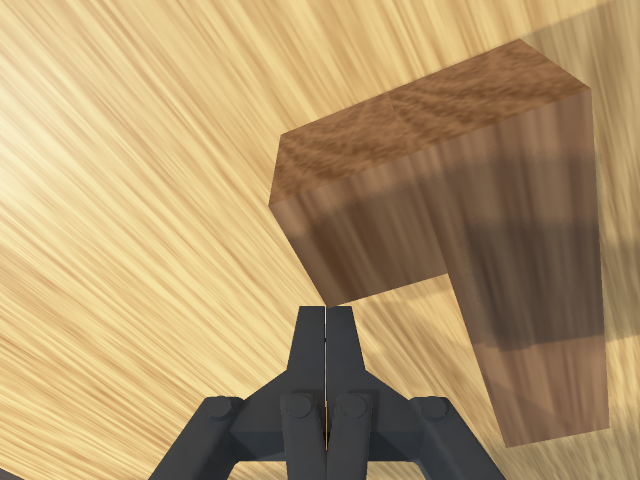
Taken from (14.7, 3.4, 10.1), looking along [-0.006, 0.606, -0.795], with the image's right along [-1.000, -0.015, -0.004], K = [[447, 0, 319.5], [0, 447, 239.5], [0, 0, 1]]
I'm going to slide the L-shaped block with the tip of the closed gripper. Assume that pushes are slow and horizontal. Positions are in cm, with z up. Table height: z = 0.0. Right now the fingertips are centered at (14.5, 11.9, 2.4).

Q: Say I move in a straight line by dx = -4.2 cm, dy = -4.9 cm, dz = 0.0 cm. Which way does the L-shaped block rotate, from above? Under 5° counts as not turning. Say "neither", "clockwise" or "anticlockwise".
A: clockwise

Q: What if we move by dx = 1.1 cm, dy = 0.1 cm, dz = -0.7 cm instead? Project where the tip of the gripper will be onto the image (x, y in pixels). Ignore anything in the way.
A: (282, 301)

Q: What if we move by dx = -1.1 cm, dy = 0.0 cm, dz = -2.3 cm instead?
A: (361, 262)
